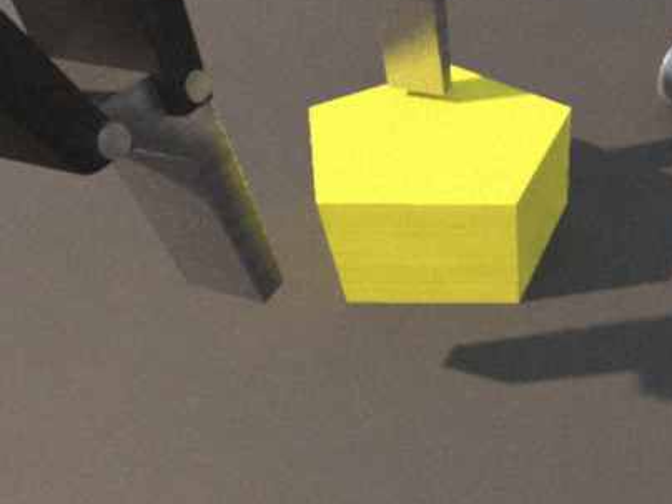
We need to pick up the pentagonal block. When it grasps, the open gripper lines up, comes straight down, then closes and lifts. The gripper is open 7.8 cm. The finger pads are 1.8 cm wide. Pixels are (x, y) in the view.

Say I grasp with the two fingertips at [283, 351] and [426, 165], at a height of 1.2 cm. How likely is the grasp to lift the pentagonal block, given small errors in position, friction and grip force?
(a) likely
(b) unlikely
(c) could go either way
b
